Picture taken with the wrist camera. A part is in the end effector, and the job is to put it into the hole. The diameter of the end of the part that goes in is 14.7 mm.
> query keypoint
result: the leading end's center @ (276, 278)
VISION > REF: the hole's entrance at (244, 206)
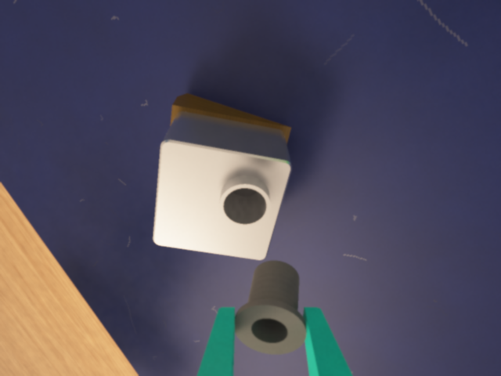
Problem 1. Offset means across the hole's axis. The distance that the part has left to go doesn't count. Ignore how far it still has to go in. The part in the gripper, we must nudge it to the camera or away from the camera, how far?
To the camera, 1.4 mm.
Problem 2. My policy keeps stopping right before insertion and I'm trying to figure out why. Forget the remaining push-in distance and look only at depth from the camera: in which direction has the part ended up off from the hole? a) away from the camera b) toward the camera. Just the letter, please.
a
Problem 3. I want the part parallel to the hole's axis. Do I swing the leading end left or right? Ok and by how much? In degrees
9° left
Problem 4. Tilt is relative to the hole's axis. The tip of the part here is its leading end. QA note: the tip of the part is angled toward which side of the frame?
Right
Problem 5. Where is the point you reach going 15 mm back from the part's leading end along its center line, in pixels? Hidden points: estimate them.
(271, 315)
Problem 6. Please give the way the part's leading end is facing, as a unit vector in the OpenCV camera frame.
[0.16, -0.50, 0.85]
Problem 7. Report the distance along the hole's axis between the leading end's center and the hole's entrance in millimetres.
40.4 mm
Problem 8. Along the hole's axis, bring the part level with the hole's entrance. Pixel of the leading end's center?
(269, 208)
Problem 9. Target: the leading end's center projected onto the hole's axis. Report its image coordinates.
(244, 276)
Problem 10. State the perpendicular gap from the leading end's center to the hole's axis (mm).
10.2
